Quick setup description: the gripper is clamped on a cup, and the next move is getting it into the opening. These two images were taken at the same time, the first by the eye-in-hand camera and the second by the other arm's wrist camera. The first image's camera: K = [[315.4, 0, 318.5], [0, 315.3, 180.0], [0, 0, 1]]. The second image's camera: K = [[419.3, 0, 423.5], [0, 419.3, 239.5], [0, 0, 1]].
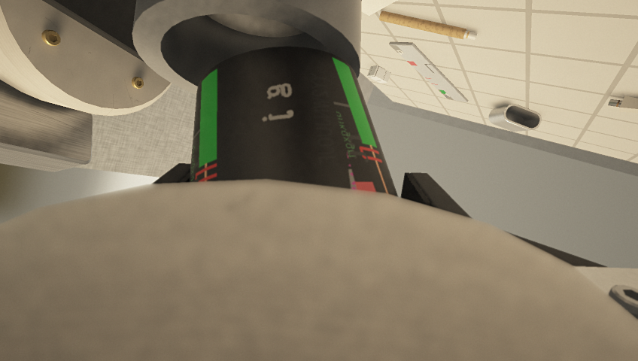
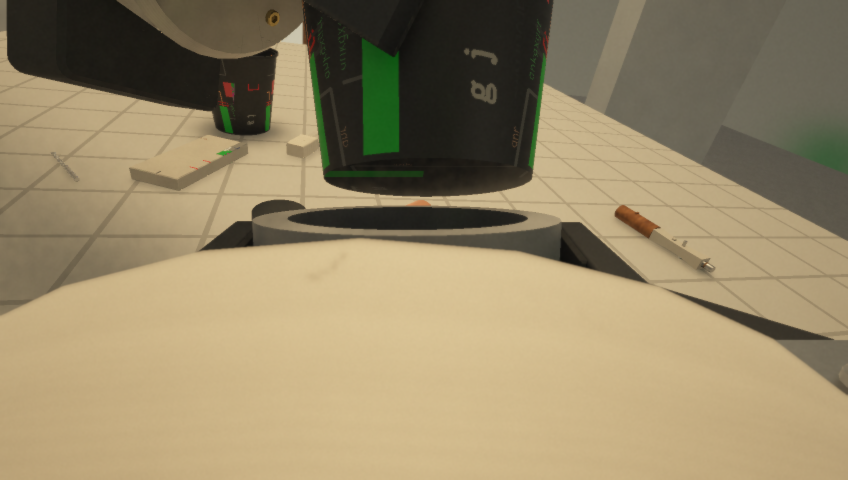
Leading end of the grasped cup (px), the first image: [279, 96]
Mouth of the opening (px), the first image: [254, 70]
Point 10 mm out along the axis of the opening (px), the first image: [251, 100]
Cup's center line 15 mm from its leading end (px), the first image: [285, 140]
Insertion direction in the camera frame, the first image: [0.04, -0.99, 0.15]
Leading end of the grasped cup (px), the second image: [427, 182]
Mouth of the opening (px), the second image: [408, 215]
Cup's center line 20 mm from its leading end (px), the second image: [427, 100]
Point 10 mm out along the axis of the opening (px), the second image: [408, 170]
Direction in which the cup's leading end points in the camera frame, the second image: [0.00, 1.00, -0.04]
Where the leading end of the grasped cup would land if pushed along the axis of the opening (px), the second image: [427, 212]
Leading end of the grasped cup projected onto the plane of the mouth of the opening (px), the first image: [281, 74]
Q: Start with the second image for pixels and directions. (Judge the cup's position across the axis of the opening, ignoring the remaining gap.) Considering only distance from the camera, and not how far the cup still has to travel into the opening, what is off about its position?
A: It is too far from the camera
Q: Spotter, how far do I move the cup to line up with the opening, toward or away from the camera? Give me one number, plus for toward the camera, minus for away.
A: +7.2 mm
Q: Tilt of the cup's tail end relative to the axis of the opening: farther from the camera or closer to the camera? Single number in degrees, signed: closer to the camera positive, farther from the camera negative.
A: -11
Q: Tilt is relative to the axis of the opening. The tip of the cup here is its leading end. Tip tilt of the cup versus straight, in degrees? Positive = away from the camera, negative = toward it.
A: -11°
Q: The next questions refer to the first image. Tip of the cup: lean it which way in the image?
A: Right
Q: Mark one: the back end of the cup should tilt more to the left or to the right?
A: left
